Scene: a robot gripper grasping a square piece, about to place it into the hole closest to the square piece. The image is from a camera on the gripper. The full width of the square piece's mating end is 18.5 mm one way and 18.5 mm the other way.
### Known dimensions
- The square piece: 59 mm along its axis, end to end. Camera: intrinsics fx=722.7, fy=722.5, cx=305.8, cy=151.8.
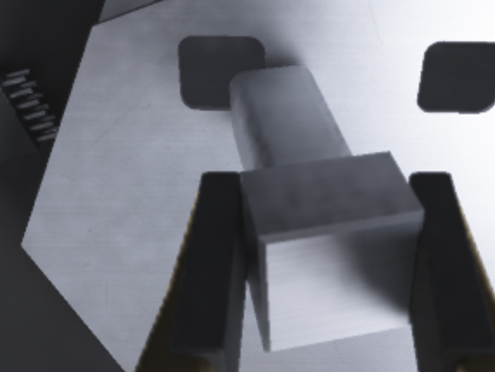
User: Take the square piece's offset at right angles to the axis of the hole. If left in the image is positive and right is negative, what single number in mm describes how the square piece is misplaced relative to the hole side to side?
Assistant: -11.1 mm
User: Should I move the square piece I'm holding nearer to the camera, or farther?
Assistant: I should move it nearer.
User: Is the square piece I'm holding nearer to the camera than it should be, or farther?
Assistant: It's farther than it should be.
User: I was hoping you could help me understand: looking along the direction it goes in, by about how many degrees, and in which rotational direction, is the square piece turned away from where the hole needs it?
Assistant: 3° counterclockwise
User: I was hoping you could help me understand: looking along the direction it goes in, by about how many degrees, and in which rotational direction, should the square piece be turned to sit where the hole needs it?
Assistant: 3° clockwise
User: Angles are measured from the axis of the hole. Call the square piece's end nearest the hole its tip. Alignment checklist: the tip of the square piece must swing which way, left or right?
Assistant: right
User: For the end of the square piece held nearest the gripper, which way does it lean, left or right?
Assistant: right
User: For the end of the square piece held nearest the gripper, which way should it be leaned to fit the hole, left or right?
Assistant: left
